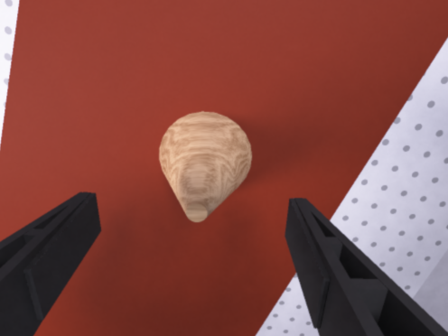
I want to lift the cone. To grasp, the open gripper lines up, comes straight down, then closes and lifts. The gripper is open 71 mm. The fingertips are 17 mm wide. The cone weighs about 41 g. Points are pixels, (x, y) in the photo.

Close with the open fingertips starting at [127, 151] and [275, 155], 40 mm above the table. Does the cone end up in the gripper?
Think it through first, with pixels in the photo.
Way in: clear.
The fingers overlap it by 14 mm from their tips.
They meet a corner or a slope.
That's too steep for friction to hold.
Answer: No
